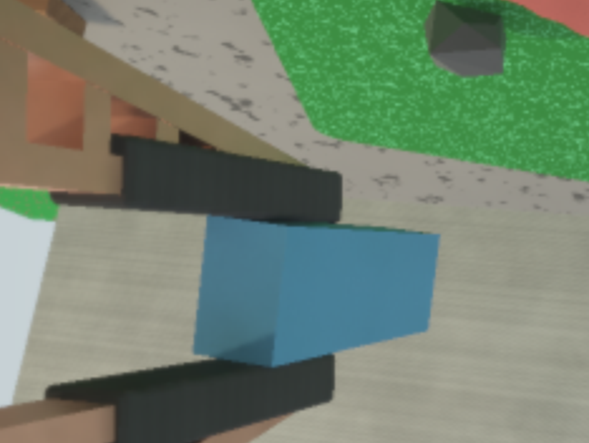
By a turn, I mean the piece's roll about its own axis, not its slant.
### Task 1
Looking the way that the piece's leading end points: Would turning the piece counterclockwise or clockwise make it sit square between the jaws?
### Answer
counterclockwise
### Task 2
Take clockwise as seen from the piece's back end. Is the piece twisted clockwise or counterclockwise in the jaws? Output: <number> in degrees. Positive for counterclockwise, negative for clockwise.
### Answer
-4.6
